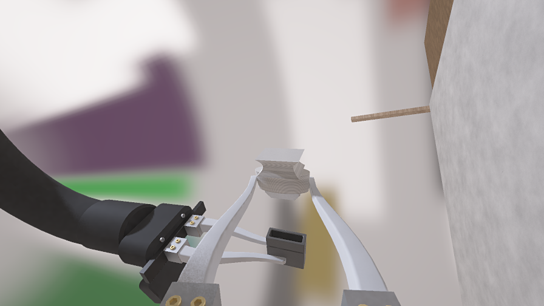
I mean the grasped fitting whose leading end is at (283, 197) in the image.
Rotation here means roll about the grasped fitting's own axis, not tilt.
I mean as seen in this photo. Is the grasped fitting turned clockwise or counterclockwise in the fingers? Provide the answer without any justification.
clockwise
